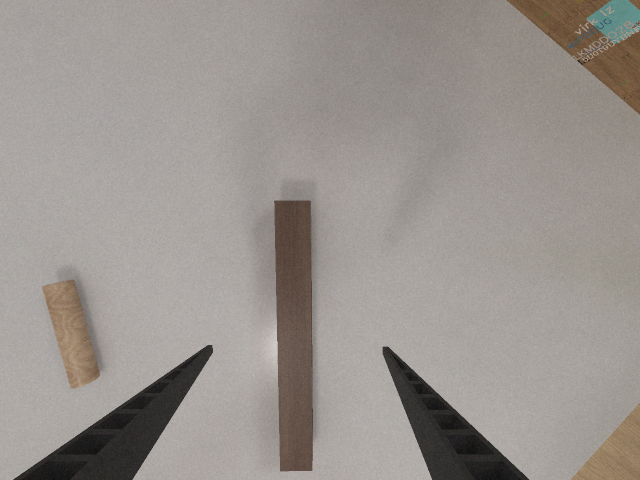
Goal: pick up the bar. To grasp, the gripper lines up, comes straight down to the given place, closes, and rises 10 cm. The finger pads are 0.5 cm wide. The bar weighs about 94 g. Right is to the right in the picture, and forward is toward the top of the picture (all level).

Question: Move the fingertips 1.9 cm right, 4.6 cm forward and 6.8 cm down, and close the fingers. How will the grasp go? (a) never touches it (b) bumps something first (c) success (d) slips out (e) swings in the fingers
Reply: c
